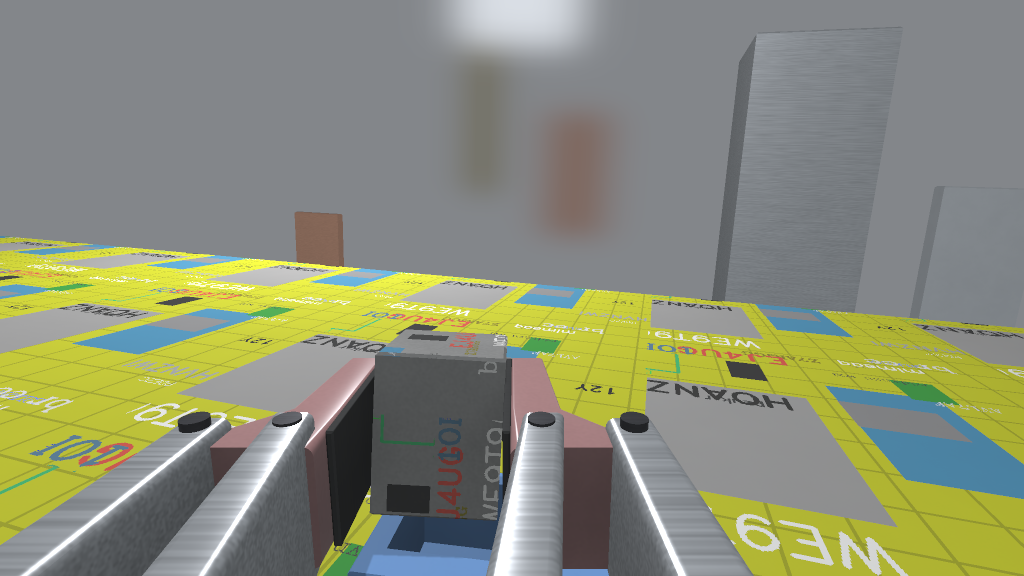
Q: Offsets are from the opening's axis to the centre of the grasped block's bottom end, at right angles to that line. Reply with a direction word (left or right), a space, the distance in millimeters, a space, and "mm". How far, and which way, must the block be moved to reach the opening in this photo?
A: right 5.1 mm
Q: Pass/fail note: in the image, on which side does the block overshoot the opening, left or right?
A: Left
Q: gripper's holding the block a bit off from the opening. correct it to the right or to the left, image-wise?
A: to the right
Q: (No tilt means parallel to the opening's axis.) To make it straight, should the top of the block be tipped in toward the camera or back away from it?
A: It should be tipped 6 degrees in toward the camera.
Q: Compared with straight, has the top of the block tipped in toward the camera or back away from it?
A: It has tipped 6 degrees back away from the camera.
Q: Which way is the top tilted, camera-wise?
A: Away from the camera.
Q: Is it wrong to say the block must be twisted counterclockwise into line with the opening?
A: Yes
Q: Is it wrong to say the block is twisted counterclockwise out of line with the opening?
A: No
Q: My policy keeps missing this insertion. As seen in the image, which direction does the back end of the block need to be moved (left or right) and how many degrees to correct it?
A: Left, 2 degrees
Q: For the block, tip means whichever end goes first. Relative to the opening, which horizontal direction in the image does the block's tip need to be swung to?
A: Right
